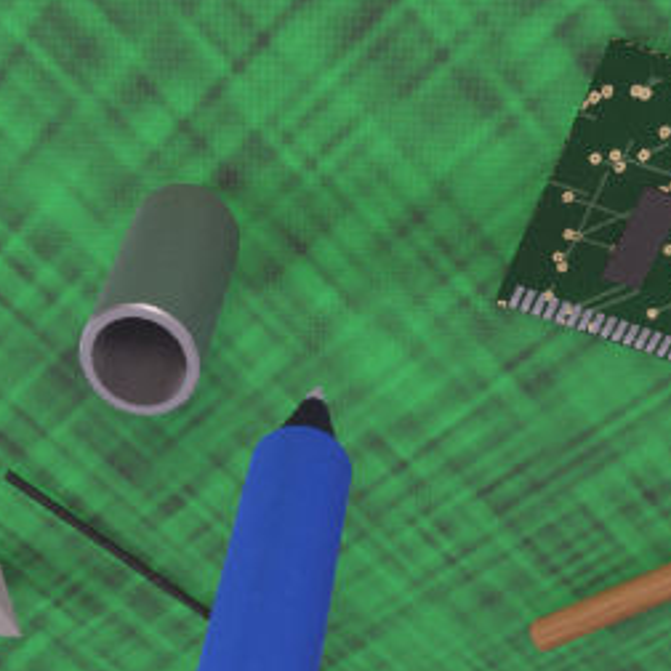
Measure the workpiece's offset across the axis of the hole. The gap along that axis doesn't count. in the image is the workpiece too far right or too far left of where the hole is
too far right

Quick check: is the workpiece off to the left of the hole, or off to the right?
It's off to the right.

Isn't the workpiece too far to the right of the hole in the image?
Yes
